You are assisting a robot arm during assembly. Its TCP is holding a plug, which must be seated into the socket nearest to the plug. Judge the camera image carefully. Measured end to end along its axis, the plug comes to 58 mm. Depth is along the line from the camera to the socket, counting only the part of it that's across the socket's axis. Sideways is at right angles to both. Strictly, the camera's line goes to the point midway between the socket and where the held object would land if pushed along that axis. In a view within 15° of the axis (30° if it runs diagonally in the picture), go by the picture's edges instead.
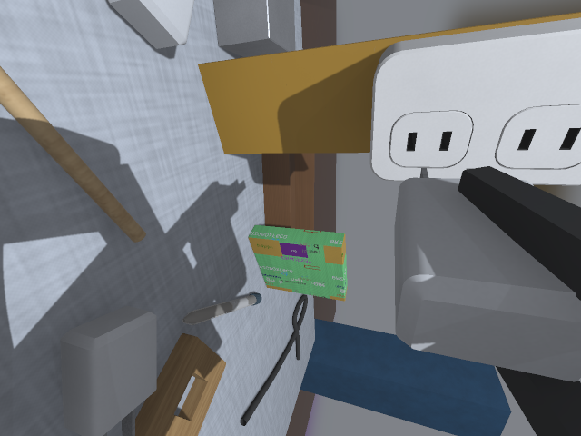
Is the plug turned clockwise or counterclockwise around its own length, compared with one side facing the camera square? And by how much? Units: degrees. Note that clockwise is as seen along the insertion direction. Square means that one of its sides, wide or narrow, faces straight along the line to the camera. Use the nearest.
Clockwise, 24.2 degrees
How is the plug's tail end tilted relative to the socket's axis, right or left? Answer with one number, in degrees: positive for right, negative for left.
1.3
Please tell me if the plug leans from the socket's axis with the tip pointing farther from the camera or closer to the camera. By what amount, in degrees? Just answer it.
Farther, 1.8 degrees
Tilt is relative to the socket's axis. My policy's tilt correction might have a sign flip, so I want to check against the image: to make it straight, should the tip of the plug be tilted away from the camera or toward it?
The tip should be tilted toward the camera.
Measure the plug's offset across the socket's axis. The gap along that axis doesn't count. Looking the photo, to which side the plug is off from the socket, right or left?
Right
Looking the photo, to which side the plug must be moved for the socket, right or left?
Left
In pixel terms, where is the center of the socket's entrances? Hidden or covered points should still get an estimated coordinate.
(428, 141)
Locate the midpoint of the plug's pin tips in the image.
(443, 176)
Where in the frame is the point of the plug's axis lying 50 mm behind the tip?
(485, 298)
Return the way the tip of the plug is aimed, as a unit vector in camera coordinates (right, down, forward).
[0.30, -0.56, 0.77]
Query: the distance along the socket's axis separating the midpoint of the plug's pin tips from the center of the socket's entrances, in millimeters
30.6 mm
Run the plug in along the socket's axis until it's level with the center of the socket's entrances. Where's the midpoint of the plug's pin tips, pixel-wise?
(434, 141)
